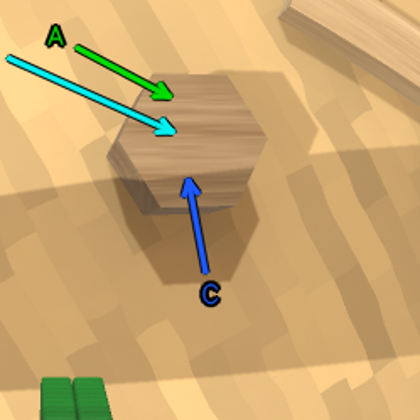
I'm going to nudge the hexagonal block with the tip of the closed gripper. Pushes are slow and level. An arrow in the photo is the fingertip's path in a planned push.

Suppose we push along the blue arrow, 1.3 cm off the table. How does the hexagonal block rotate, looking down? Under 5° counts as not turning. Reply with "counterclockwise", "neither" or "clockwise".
neither
